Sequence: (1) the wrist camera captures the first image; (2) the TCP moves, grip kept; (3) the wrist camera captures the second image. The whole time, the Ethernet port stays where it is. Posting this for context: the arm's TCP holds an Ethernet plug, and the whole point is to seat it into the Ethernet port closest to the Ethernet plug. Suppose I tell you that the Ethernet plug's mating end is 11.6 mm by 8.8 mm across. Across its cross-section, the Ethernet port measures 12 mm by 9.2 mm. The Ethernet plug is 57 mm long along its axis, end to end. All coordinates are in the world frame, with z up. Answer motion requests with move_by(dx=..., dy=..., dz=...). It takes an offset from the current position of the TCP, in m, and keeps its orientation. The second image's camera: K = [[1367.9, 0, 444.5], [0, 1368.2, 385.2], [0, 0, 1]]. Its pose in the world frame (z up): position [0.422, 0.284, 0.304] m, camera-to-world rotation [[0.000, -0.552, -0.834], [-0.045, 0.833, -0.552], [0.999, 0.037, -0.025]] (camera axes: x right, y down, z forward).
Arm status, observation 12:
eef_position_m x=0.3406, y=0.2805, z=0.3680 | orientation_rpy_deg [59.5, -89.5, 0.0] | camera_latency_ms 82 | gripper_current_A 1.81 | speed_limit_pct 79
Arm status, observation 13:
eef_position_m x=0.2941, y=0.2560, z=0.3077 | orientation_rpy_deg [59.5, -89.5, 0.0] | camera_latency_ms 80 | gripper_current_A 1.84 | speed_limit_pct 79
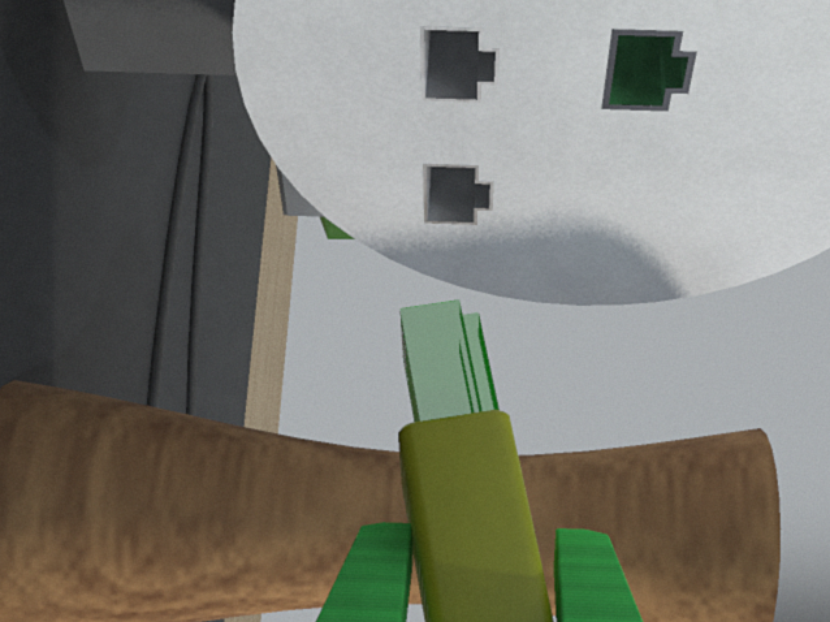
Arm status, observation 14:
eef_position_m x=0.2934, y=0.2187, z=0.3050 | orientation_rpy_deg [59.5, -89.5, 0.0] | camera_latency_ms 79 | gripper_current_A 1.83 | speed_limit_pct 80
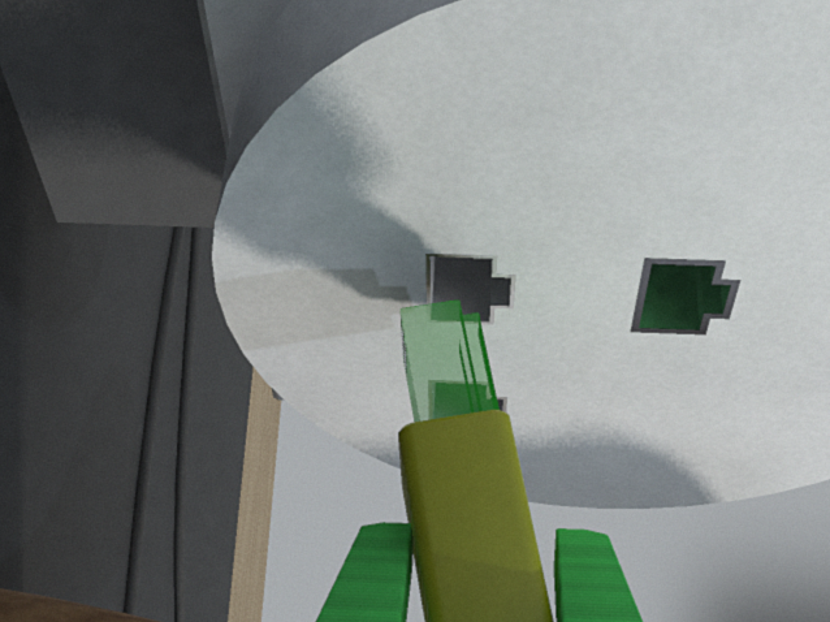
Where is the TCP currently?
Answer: x=0.2934, y=0.2187, z=0.3050

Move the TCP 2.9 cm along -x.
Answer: move_by(dx=-0.0290, dy=0.0000, dz=0.0000)

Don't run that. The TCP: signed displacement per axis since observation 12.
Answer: x=-0.0472, y=-0.0618, z=-0.0630
